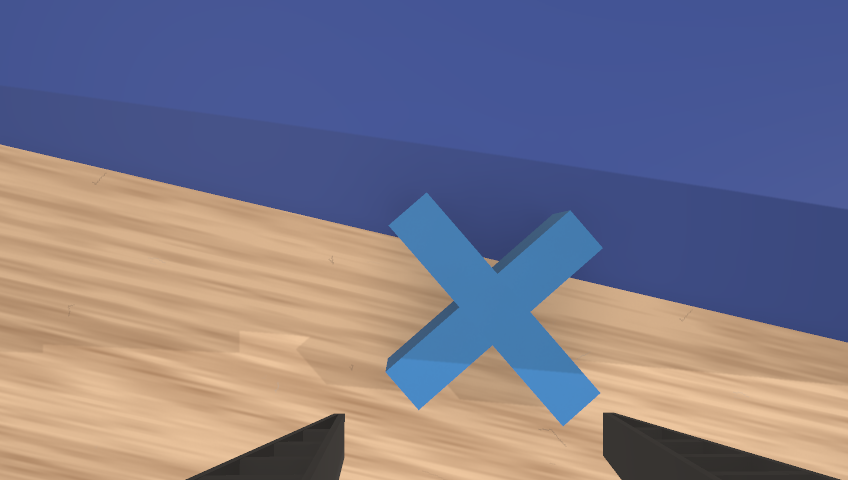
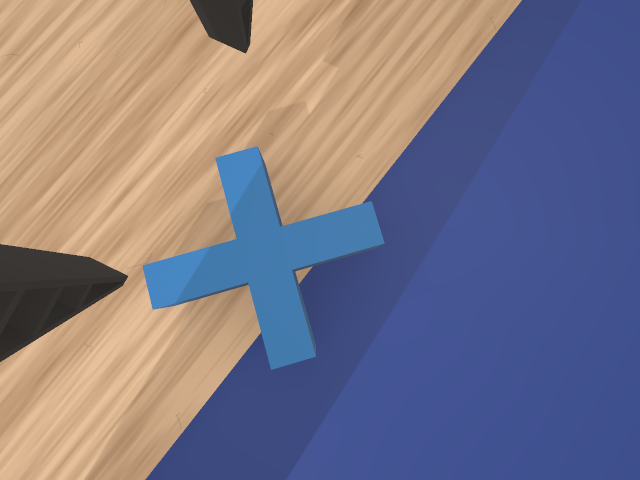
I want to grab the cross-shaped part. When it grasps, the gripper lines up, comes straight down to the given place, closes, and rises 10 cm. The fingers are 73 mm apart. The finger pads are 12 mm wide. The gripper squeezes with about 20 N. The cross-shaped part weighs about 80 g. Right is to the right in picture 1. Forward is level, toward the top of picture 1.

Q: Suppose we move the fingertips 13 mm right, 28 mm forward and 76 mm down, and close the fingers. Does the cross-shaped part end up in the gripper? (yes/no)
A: yes

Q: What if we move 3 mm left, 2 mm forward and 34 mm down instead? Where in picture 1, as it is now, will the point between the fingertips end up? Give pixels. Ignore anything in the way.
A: [454, 395]

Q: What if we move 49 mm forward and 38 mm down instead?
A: [461, 256]

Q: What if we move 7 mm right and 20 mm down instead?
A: [488, 412]

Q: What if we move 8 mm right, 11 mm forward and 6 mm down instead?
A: [500, 391]

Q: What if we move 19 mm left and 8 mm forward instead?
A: [408, 405]

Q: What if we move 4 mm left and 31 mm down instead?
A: [452, 402]
